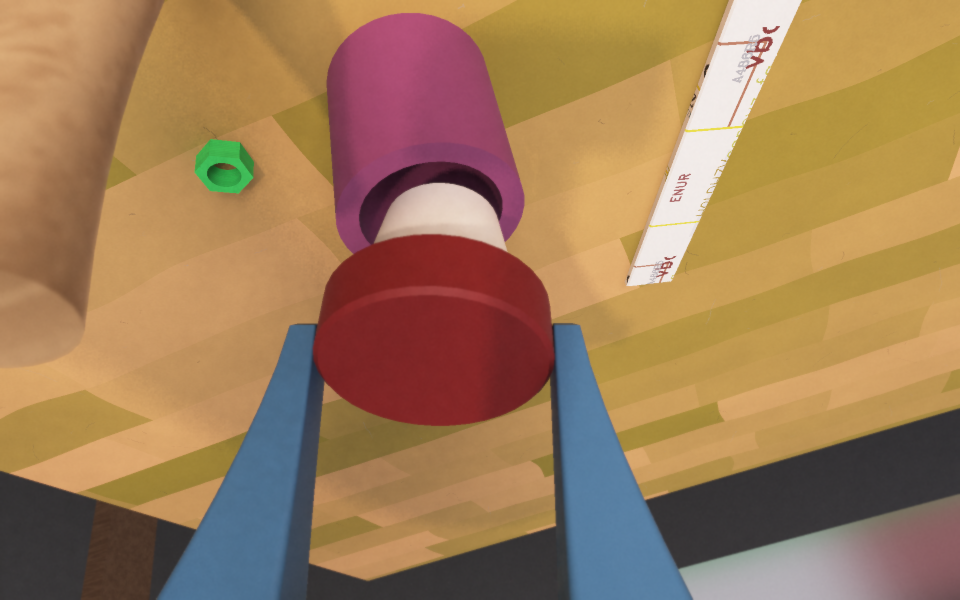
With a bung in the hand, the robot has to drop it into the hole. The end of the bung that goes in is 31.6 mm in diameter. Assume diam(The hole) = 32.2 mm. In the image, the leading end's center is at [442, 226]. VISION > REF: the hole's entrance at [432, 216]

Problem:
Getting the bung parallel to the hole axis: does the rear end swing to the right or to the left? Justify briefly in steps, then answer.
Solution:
Leading end at [442, 226]
30 mm back along its center line: [436, 336]
If it were straight, that would be at [464, 340]
The difference has a component of 26.5 px to the left
At about 5.2 px/mm, that's 26.5 / 5.2 = 5.1 mm
Its rear end leans asin(5.1 / 30) = 10° that way, so its leading end points to the right
Answer: Right
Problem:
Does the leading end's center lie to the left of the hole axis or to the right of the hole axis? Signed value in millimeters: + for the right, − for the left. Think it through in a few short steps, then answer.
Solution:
Leading end at [442, 226], hole at [432, 216]
Gap along the axis ≈ 3.4 mm
Pushed straight in, it lands at [440, 215]
Its miss has a component of 8.0 px to the right
Scale that way ≈ 4.49 px/mm
Offset = 8.0 / 4.49 = 1.8 mm
Answer: 1.8
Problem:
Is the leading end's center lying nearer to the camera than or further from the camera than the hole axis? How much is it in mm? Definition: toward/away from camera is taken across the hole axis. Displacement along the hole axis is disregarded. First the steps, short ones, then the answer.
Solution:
Leading end at [442, 226], hole at [432, 216]
Gap along the axis ≈ 3.4 mm
Pushed straight in, it lands at [440, 215]
Its miss has a component of 0.6 px further from the camera
Scale that way ≈ 3.06 px/mm
Offset = 0.6 / 3.06 = 0.2 mm
Answer: Further, 0.2 mm
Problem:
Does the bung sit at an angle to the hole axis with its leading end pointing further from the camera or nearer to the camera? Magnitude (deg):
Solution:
Further, 5°
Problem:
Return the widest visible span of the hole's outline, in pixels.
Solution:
144 px
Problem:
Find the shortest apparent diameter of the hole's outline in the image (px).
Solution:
99 px
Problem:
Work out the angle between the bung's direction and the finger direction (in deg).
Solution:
15°
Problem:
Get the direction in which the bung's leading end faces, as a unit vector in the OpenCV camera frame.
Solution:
[0.00, -0.77, 0.64]
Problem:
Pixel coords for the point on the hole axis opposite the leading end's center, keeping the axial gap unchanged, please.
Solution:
[434, 227]
